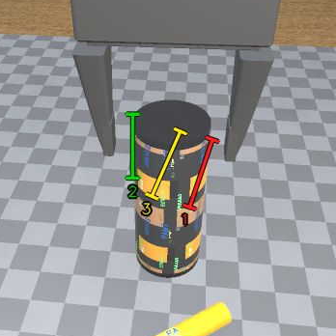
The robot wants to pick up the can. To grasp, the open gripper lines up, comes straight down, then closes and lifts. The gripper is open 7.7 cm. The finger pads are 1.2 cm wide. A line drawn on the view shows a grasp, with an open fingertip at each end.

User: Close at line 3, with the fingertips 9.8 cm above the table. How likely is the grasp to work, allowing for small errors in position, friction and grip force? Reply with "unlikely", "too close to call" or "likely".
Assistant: likely
